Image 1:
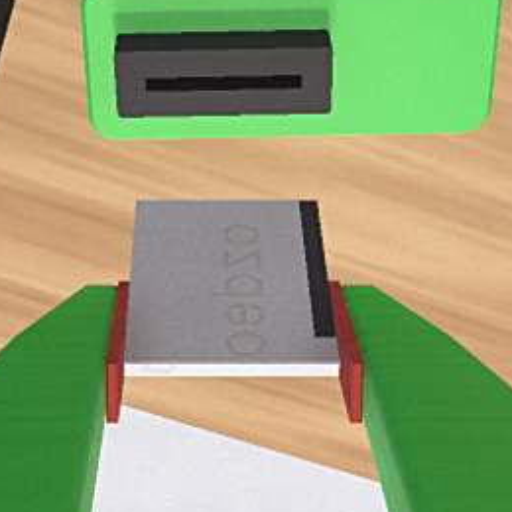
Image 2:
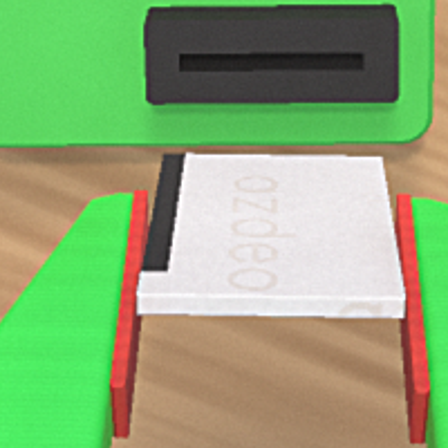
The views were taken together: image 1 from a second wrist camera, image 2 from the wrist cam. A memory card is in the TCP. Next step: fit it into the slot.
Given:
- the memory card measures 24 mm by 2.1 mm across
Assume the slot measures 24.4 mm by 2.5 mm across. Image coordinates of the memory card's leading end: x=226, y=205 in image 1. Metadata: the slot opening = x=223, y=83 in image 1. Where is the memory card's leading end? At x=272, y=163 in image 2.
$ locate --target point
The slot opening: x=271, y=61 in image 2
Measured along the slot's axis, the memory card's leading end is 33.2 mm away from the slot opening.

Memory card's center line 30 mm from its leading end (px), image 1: x=231, y=357
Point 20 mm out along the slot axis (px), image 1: x=226, y=152
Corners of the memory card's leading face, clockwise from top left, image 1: x=135, y=199, x=317, y=199, x=316, y=212, x=136, y=212
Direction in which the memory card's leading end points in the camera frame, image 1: [0.00, -0.50, 0.87]
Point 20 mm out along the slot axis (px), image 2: x=271, y=118
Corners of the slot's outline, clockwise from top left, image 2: x=179, y=53, x=364, y=52, x=364, y=70, x=179, y=71
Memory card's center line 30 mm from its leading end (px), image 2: x=270, y=296
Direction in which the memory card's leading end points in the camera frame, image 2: [0.02, -0.27, 0.96]
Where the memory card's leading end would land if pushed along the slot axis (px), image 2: x=273, y=62
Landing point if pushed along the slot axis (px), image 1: x=222, y=83
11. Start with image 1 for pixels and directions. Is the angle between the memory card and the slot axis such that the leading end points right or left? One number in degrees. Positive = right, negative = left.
0
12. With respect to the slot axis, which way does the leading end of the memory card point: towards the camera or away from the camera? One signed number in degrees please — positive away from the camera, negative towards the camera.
0
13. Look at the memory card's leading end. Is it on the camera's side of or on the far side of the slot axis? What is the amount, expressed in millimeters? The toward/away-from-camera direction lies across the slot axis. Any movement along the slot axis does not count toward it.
0.0 mm
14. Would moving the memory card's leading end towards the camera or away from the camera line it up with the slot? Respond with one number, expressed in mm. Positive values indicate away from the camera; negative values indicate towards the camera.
0.0
